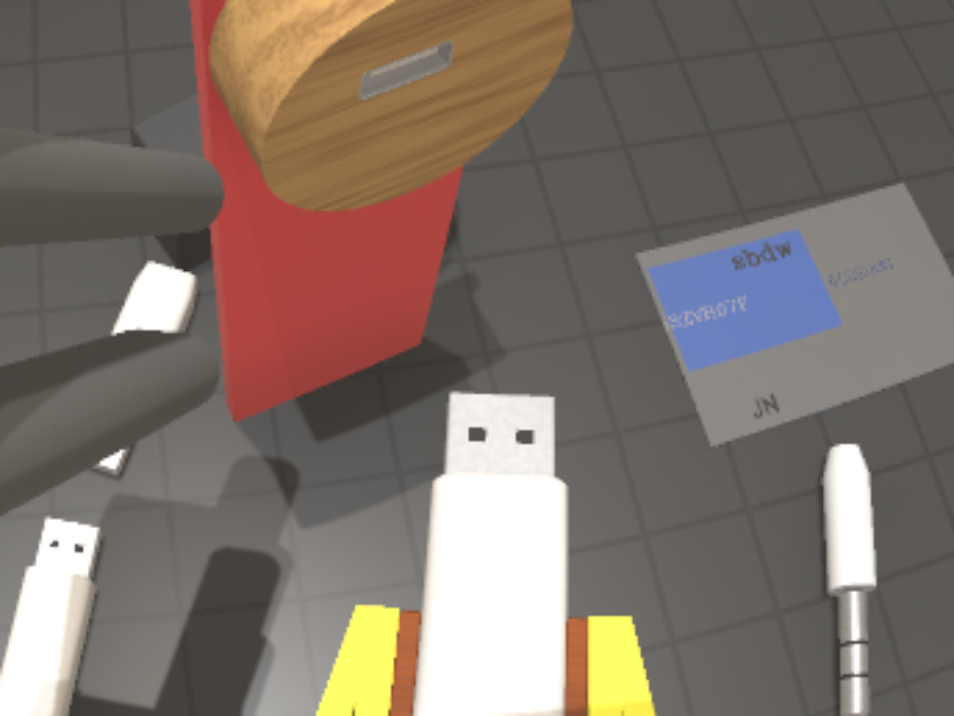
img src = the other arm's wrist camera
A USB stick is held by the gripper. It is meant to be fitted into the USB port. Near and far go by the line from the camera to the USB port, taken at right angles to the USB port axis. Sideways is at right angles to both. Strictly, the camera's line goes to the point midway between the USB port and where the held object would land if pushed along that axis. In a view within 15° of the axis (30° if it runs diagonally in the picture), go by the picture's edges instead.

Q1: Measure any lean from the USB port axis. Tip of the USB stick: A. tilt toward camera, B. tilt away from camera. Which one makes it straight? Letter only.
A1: A

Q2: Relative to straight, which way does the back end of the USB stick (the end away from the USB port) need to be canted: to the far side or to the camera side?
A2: Far side

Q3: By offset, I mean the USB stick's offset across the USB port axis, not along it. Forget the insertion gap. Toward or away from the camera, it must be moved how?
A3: Toward the camera

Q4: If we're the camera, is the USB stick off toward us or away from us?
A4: away from us

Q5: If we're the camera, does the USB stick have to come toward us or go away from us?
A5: toward us

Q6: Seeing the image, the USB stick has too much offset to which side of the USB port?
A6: The left

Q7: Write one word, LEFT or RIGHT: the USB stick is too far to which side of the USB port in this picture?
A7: LEFT

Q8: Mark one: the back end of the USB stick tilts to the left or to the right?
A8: left

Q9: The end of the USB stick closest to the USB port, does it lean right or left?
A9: It leans right.
